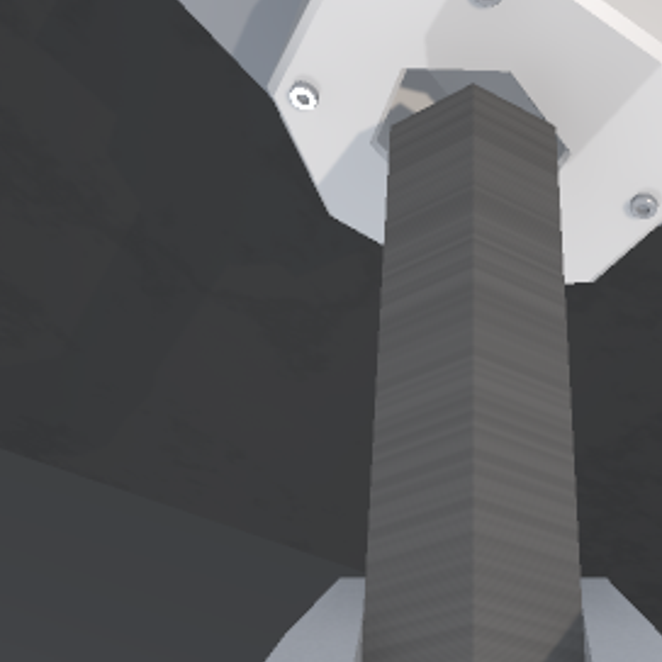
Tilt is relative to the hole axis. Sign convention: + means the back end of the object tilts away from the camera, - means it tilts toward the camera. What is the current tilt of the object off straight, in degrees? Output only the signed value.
-7
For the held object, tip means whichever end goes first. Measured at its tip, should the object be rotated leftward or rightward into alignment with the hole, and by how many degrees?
Rightward, 11°
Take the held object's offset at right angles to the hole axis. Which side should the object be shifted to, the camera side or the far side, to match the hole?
The far side, 3 mm.
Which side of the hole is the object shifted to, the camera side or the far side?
The camera side, 3 mm.
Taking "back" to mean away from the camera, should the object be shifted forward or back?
back
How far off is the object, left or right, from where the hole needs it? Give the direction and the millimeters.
2 mm right
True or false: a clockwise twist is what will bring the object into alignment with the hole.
True
